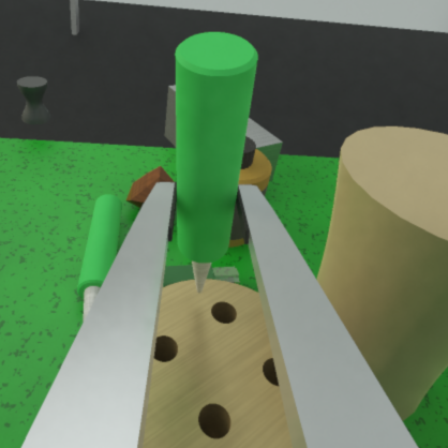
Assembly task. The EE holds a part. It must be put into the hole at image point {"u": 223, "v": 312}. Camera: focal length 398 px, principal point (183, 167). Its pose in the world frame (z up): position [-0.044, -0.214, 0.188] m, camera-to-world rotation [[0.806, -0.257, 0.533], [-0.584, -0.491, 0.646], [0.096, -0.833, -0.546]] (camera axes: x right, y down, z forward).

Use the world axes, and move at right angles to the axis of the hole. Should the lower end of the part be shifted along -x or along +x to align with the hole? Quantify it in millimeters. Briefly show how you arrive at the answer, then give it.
Move right ≈ 11.9 mm, along [0.66, -0.75, 0.00]
Move to the far side ≈ -2.5 mm, along [0.75, 0.66, 0.00]
x: 11.9 × 0.66 + -2.5 × 0.75 = 6.0 mm
Final answer: +x, 6.0 mm
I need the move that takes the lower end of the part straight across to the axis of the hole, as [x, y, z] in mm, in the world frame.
[6.0, -10.6, 0.0]
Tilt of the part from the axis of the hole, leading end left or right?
Right
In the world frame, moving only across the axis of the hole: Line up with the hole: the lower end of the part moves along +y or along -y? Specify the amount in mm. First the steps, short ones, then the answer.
Move right ≈ 11.9 mm, along [0.66, -0.75, 0.00]
Move to the far side ≈ -2.5 mm, along [0.75, 0.66, 0.00]
y: 11.9 × -0.75 + -2.5 × 0.66 = -10.6 mm
Final answer: -y, 10.6 mm
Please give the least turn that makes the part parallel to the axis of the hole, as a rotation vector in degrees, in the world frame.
[-7, 11, 0]
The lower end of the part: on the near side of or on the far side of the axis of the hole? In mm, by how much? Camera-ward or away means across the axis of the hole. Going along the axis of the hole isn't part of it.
Far side, 2.5 mm
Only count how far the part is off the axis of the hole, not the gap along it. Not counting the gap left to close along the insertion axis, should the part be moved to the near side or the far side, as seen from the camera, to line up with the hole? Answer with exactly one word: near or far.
near
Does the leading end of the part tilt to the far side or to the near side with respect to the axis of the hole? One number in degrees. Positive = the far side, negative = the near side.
+13
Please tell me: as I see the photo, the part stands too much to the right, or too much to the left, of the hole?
Too much to the left
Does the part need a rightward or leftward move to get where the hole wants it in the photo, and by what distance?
Rightward, 11.9 mm
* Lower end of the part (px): (199, 290)
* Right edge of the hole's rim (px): (236, 315)
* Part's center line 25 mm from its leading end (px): (201, 259)
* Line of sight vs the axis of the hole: 38°
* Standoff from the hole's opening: 6.5 mm
